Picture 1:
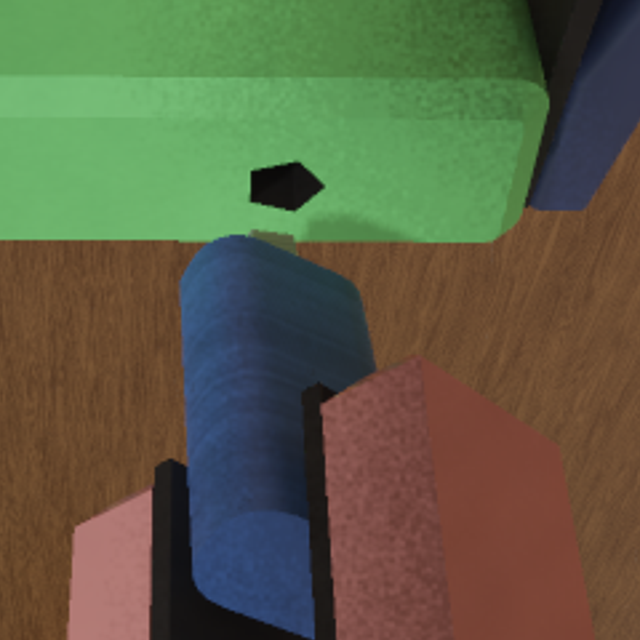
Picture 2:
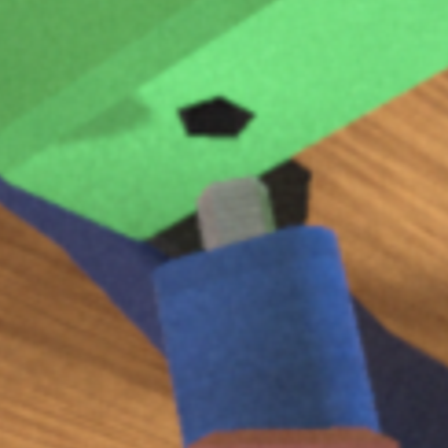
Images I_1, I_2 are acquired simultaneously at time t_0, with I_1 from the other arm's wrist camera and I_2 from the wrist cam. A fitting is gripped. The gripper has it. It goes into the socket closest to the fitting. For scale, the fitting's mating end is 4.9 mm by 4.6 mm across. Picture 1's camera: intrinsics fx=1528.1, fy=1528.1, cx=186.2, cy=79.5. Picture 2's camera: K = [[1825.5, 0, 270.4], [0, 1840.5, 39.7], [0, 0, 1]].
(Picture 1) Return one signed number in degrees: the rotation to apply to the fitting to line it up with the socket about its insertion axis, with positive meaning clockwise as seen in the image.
-29

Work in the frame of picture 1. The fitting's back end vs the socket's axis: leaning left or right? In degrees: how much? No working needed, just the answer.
3° right

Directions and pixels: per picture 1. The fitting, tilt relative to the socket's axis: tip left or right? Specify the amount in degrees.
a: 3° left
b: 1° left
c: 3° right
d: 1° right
a

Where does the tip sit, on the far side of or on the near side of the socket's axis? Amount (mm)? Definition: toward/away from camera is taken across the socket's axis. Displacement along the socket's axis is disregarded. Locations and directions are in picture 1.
0.2 mm to the near side

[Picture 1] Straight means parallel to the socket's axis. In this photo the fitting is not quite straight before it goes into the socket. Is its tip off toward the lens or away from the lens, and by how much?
Away from the lens, 17°

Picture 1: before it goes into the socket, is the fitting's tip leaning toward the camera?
no
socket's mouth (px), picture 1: (284, 186)
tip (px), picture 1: (266, 255)
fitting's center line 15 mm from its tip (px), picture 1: (285, 400)
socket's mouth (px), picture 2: (215, 119)
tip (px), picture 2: (231, 188)
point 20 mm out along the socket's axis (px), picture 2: (214, 384)
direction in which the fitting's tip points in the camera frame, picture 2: [-0.20, -0.90, 0.38]
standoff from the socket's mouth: 6.3 mm
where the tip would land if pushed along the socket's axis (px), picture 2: (230, 110)
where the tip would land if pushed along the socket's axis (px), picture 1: (263, 185)

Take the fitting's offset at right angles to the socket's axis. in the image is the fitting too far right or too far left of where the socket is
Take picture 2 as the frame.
too far right

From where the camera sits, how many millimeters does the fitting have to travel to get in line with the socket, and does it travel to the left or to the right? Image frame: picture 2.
1.1 mm, to the left
